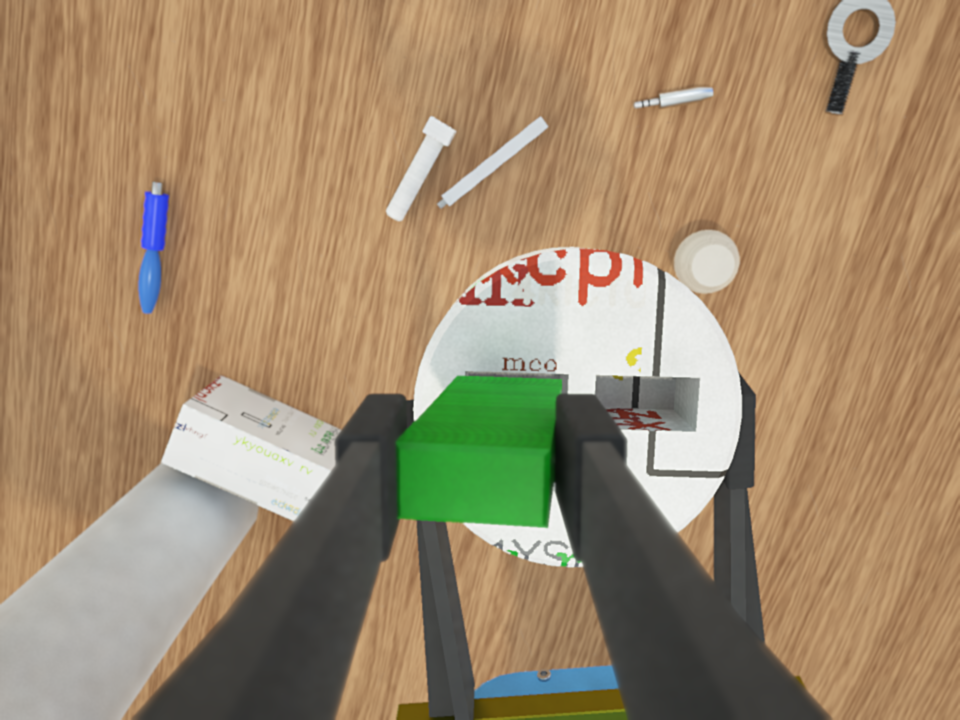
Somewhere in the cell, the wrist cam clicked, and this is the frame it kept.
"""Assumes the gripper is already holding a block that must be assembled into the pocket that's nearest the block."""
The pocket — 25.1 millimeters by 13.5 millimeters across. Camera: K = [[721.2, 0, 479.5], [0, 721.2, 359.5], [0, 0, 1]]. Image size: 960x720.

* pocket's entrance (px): (515, 399)
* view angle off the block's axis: 14.2°
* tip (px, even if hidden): (509, 403)
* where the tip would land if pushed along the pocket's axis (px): (508, 397)
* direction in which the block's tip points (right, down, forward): [0.14, -0.17, 0.98]
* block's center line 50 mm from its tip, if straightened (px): (512, 471)

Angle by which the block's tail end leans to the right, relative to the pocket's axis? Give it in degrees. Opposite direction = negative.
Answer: -6.6

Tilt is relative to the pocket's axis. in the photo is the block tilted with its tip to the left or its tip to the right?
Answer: right

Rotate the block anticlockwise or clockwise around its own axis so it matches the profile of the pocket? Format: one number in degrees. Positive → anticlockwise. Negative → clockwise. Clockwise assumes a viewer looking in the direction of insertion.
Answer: -0.9
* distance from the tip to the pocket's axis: 2 mm
